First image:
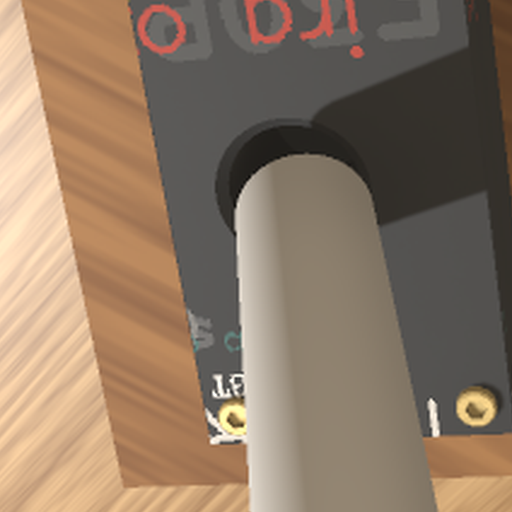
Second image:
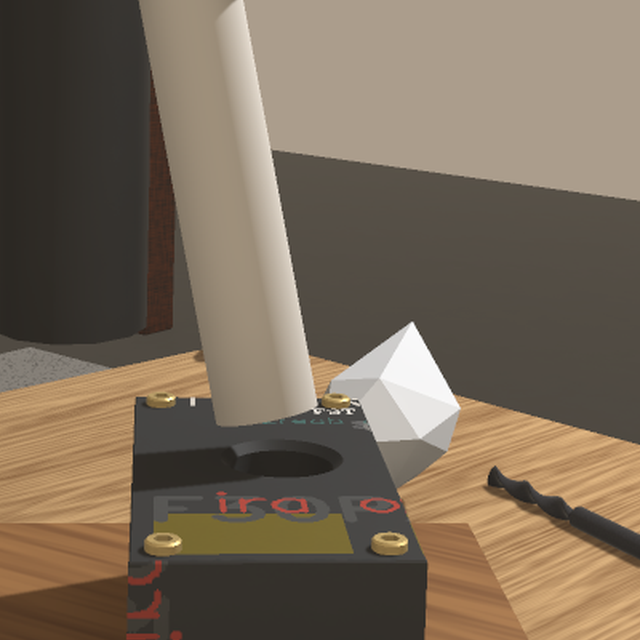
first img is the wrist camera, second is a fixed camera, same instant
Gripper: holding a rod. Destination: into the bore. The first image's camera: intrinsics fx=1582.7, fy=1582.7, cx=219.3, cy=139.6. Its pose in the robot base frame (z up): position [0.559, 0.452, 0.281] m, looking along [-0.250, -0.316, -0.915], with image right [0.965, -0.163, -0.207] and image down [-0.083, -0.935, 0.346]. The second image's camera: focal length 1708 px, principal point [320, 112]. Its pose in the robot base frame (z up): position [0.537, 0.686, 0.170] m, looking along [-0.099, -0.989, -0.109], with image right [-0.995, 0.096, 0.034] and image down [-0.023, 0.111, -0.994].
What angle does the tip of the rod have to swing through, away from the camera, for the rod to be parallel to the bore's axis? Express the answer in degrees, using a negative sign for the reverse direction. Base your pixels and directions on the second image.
7
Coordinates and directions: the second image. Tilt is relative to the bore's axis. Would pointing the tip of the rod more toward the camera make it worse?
Yes
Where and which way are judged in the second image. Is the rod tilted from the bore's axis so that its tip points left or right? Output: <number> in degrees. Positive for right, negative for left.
12
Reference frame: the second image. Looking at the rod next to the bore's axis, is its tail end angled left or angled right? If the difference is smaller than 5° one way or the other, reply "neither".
Left
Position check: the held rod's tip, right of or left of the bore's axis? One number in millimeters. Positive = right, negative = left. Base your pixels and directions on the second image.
-3
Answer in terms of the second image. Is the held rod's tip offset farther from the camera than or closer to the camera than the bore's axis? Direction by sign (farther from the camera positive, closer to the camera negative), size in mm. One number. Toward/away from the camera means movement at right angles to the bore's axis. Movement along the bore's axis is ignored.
0
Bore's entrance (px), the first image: [292, 192]
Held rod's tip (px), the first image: [304, 215]
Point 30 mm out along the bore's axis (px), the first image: [254, 279]
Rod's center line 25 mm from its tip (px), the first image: [317, 311]
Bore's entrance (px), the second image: [281, 457]
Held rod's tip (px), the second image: [267, 413]
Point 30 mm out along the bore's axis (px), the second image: [286, 304]
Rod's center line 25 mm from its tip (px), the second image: [243, 284]
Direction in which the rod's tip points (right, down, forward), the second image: [0.18, 0.98, -0.01]
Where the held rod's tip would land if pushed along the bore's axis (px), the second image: [265, 457]
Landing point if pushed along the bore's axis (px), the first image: [313, 192]
